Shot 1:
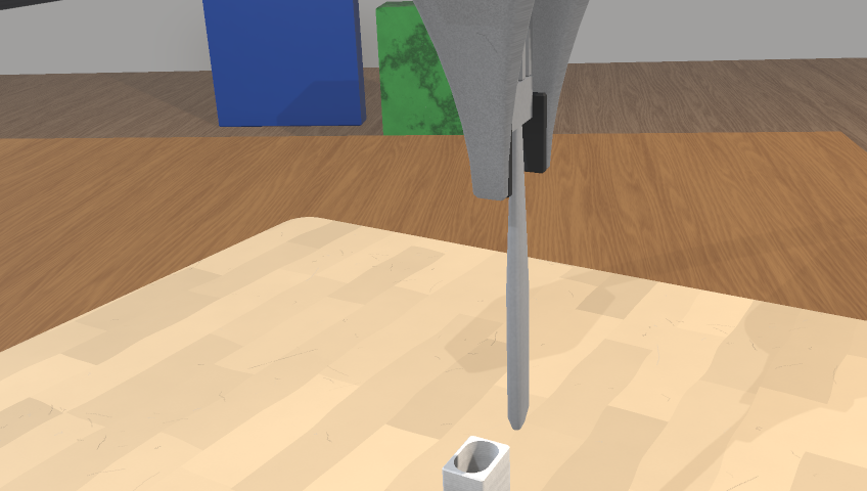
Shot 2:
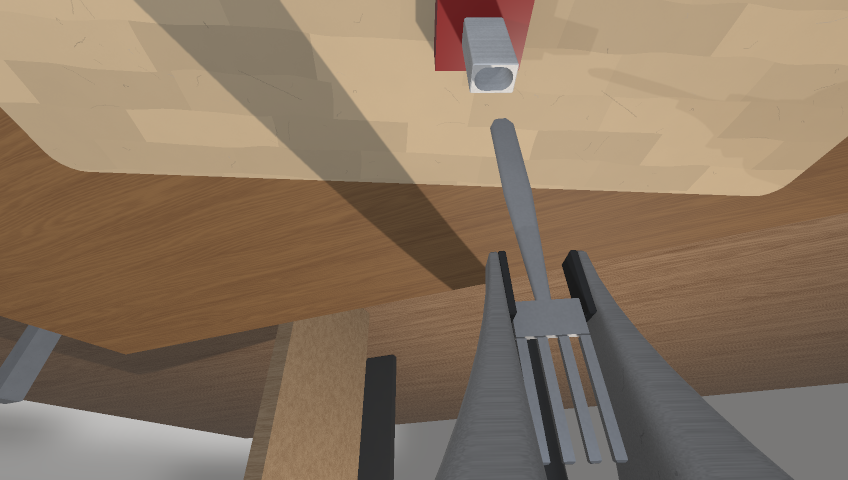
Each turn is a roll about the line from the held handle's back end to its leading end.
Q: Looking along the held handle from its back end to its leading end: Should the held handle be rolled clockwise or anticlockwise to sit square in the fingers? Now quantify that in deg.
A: Clockwise, 6 degrees

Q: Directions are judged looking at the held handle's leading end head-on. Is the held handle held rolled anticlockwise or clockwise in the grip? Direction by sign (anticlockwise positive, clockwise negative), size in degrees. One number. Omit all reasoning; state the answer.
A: -6

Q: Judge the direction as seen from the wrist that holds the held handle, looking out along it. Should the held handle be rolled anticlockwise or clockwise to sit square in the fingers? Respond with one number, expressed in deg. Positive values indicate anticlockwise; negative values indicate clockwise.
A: -6
